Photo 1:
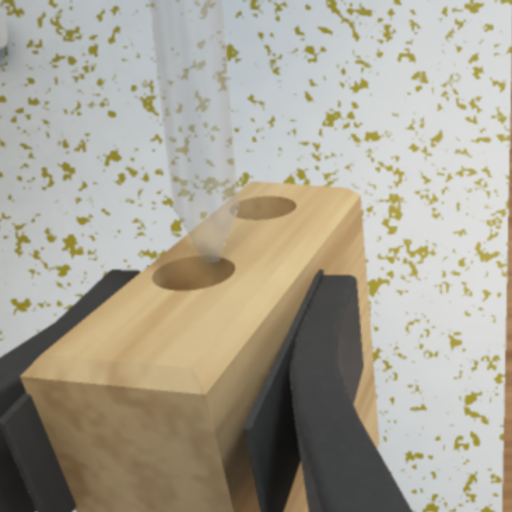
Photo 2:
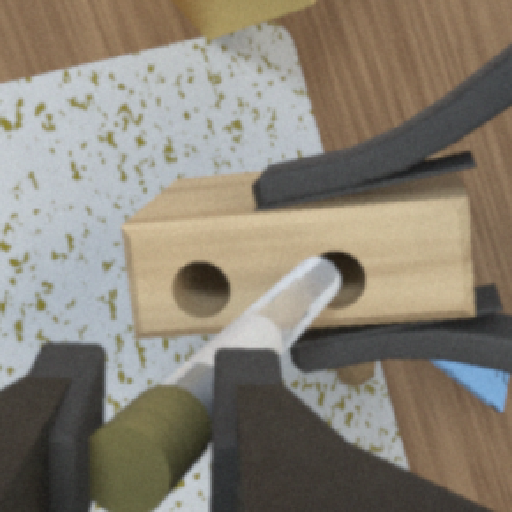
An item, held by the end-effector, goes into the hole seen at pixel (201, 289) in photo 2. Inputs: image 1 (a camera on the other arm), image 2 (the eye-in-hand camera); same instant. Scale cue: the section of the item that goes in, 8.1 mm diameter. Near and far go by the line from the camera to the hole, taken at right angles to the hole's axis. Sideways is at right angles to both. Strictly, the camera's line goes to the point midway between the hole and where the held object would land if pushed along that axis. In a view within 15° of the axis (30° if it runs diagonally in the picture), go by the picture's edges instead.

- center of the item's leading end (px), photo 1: (211, 259)
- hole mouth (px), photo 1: (263, 207)
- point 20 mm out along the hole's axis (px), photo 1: (243, 81)
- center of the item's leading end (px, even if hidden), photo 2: (325, 271)
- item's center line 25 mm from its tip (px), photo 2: (292, 304)
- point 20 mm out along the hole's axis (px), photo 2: (182, 318)
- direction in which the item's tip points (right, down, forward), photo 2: [0.30, -0.23, 0.93]
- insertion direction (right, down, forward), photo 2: [0.15, -0.25, 0.96]
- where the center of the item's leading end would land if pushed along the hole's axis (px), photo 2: (325, 270)
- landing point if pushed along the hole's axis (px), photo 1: (213, 268)

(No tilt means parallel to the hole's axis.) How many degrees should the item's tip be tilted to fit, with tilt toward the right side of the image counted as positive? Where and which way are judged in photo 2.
-9°

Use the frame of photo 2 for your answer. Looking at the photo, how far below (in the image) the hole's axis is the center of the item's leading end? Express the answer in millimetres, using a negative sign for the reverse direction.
-4.4

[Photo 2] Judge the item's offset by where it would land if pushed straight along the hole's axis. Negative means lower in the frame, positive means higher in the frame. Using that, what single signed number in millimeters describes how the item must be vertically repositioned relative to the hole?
-4.4 mm

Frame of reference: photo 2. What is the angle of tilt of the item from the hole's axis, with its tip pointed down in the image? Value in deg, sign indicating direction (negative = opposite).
1

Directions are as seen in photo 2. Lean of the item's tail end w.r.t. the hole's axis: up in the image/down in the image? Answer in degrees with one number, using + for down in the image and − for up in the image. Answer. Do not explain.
-1

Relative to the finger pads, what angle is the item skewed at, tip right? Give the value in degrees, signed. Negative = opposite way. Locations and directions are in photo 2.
17

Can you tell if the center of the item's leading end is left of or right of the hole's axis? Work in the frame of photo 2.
right

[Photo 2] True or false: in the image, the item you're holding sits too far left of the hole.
False
